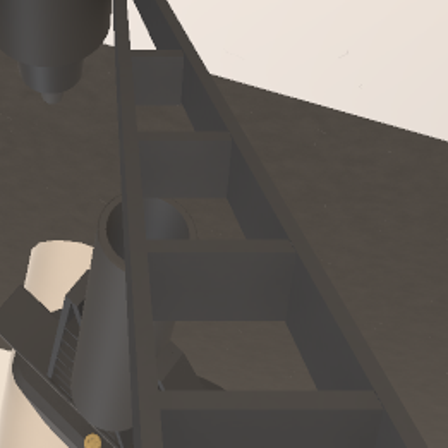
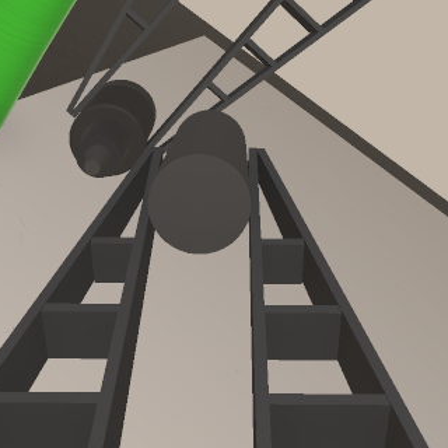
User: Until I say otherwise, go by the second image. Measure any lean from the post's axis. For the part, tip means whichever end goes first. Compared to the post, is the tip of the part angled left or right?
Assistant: Right.
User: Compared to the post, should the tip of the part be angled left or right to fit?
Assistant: Left.
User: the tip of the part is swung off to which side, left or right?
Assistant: right
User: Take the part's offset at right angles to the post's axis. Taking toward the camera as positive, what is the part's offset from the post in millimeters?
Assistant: 15.4 mm
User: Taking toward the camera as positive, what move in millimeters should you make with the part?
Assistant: -15.4 mm
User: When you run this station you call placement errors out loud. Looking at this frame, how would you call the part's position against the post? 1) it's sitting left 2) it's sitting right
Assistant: 2
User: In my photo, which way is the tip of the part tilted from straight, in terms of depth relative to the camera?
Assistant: Away from the camera
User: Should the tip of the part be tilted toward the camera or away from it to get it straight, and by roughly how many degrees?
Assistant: Toward the camera, 7°
